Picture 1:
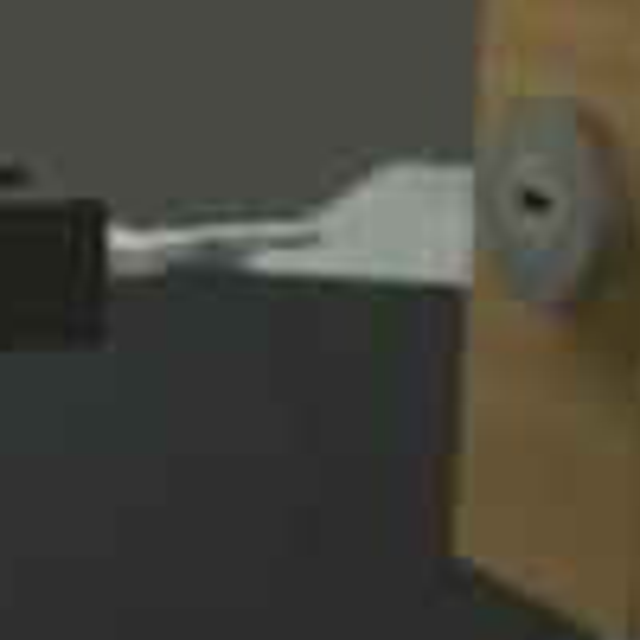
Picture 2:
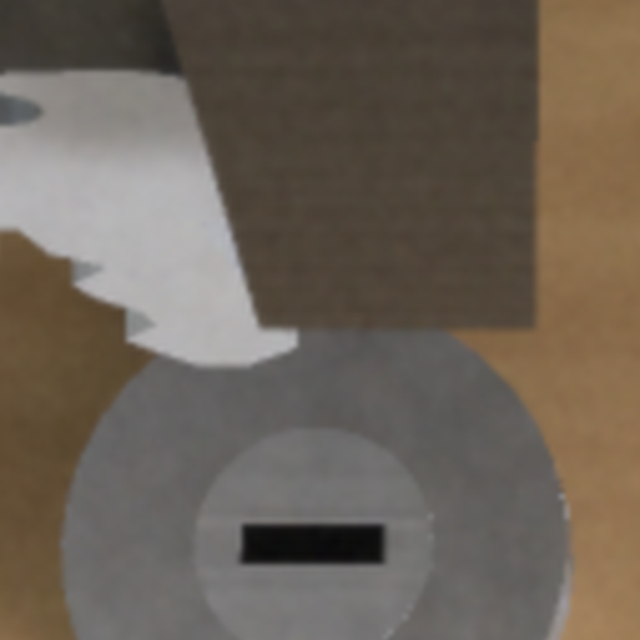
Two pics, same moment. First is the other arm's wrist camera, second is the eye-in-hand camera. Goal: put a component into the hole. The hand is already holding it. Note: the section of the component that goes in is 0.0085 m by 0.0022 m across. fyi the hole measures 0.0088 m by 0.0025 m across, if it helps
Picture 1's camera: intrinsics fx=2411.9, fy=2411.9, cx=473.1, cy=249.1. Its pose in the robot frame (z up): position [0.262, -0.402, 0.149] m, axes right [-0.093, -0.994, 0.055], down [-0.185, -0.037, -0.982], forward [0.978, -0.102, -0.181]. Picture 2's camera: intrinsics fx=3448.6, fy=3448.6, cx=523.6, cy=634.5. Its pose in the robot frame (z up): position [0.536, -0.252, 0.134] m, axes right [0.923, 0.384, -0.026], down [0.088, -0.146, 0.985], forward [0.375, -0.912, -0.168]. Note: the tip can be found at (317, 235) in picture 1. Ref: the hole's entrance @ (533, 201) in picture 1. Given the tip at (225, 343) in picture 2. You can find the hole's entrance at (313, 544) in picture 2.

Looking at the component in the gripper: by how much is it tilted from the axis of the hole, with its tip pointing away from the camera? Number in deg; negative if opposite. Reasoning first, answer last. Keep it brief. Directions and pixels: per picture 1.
If it were straight, the component would be seen about 62° from end-on
It's seen about 58° from end-on
Its rear end leans 62 - 58 = 4° towards the camera, so its tip points away from the camera
Answer: 4

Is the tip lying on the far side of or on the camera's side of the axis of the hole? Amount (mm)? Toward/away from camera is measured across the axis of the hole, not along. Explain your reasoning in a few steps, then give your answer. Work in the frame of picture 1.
Picture 1: tip at (317, 235), hole at (533, 201)
Picture 2: tip at (225, 343), hole at (313, 544)
Let g be the gap along the axis, d the offset away from picture 1's camera, and s the offset downward in picture 1
s ≈ 3.3 mm
In picture 1 it looks 29.6 mm out along the axis: 0.83 g + 0.55 d = 29.6
In picture 2 it looks 2.0 mm across the axis (right is positive): 0.91 d + 0.41 s = 2.0
Solving: g = 35.2 mm, d = 0.7 mm
Answer: far side, 0.7 mm
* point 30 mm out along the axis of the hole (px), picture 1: (351, 209)
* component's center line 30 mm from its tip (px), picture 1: (119, 248)
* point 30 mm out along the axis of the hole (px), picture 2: (237, 431)
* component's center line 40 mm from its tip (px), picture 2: (7, 88)
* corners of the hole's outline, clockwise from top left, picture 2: (241, 523), (386, 524), (384, 565), (240, 564)
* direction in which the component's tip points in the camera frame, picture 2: [0.13, 0.17, 0.98]
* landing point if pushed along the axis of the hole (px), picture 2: (315, 490)
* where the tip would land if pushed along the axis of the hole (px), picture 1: (532, 224)

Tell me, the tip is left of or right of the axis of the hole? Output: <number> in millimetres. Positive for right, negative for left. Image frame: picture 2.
0.1

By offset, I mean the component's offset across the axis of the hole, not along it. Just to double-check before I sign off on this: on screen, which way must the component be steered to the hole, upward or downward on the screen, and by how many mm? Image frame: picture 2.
Downward, 3.4 mm

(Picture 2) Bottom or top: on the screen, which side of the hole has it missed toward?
top
